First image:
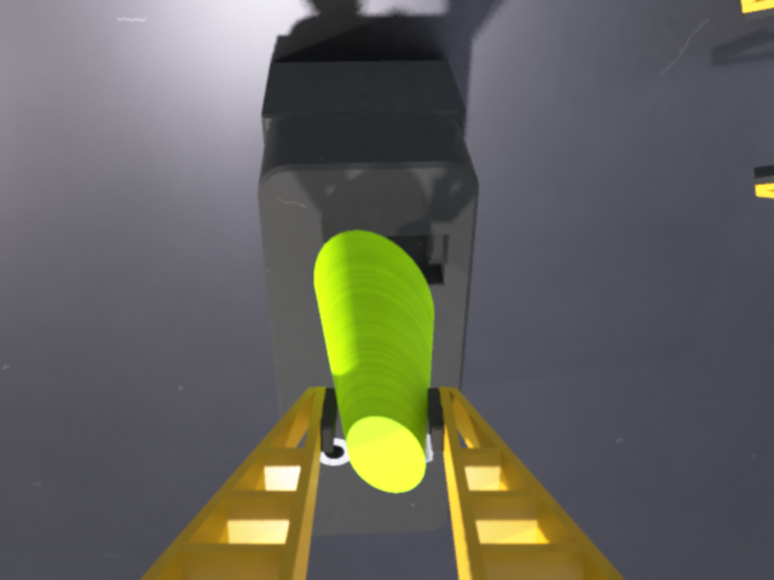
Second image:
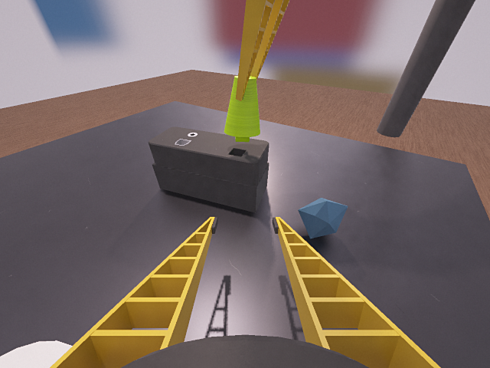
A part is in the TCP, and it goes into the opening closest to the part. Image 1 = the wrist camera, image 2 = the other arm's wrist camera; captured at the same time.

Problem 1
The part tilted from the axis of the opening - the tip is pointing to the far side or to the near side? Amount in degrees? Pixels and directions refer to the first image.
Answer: 4 degrees to the far side
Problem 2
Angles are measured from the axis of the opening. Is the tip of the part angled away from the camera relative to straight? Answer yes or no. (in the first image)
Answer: yes
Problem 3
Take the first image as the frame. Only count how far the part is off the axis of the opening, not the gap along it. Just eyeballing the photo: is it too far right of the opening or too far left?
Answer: It's too far left.
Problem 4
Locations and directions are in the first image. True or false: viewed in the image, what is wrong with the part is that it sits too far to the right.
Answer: False
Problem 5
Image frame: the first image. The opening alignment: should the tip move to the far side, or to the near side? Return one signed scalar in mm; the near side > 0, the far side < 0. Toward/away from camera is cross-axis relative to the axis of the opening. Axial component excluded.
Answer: -2.8
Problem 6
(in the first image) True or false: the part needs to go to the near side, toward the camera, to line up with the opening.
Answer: False
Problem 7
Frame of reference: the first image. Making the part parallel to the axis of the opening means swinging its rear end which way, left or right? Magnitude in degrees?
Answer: 0 degrees
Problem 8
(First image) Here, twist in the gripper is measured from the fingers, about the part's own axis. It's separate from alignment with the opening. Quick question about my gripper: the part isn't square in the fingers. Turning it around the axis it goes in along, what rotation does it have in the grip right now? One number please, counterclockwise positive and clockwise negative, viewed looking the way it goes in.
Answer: 24°
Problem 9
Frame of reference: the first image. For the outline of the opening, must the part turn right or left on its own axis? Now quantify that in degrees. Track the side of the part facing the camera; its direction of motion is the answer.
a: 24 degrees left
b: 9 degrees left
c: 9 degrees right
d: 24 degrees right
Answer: d
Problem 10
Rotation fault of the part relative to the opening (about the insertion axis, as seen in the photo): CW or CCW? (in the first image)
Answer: CCW
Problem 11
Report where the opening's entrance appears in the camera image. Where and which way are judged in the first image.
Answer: x=416, y=261
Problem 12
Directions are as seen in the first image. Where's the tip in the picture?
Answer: x=374, y=282
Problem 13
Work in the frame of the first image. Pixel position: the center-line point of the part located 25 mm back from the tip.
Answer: x=378, y=337
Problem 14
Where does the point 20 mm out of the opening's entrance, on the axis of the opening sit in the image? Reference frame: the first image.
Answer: x=423, y=304
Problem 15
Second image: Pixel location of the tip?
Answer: x=241, y=139
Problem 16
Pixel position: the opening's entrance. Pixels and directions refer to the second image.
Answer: x=237, y=152
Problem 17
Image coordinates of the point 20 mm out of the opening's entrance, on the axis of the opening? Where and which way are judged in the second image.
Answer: x=236, y=136
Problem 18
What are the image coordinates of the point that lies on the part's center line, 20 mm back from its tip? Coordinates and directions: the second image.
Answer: x=242, y=122
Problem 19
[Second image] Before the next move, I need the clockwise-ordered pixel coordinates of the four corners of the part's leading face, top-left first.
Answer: x=235, y=136, x=247, y=136, x=248, y=142, x=235, y=141
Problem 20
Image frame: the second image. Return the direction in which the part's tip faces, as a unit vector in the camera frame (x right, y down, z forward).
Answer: [-0.06, 0.76, 0.64]
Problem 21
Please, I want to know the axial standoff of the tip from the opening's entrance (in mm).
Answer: 11.3
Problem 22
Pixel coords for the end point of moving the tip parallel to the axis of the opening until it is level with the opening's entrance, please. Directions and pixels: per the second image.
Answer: x=242, y=147
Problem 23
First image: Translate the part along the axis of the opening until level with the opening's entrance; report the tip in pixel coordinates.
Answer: x=372, y=258
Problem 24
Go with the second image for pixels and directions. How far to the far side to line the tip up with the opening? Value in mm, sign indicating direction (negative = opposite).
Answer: -11.0
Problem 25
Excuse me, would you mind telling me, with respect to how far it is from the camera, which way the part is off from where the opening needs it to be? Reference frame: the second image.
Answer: Too far from the camera
